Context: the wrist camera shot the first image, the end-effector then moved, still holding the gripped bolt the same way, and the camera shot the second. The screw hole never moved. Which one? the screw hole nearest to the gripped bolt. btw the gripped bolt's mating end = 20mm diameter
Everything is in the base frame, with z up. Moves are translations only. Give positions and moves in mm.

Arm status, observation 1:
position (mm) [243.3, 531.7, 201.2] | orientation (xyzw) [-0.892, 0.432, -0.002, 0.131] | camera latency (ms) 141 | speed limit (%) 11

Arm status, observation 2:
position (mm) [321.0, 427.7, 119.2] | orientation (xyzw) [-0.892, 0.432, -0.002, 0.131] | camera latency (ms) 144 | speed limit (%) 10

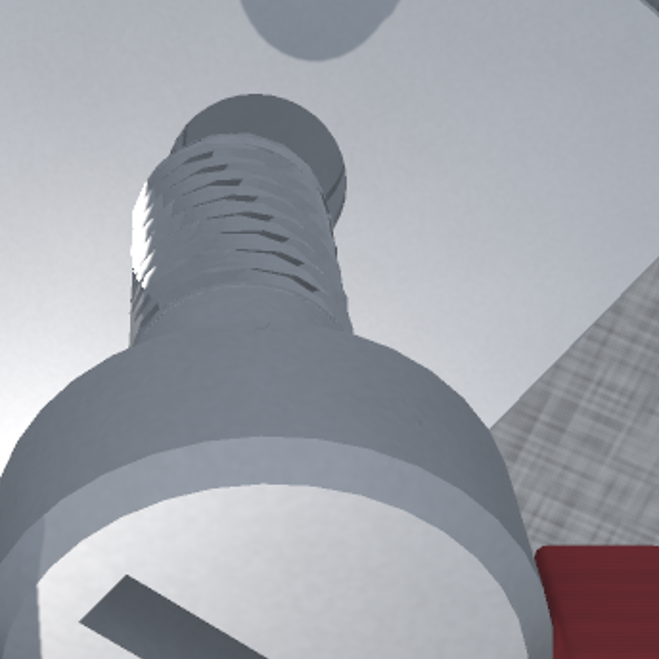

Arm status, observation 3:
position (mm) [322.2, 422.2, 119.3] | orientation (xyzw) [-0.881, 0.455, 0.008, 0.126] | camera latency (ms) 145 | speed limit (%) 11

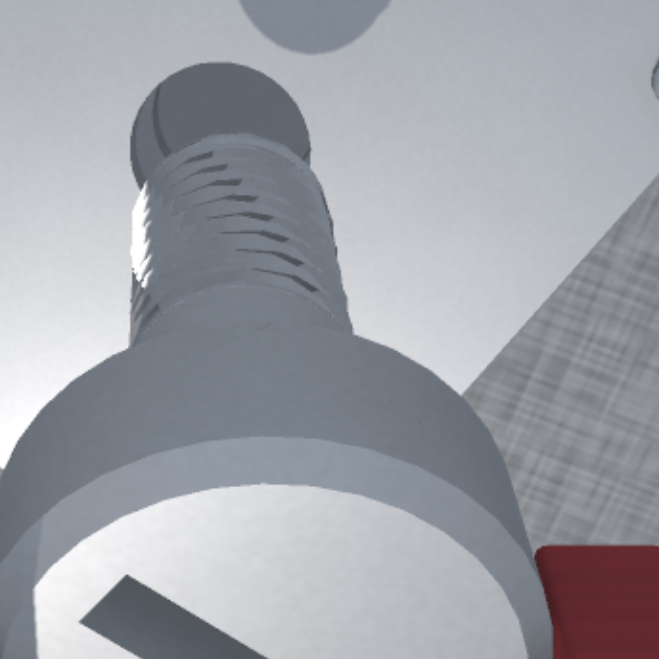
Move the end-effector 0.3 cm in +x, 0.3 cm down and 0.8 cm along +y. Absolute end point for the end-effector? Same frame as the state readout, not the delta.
[325.2, 430.2, 116.3]
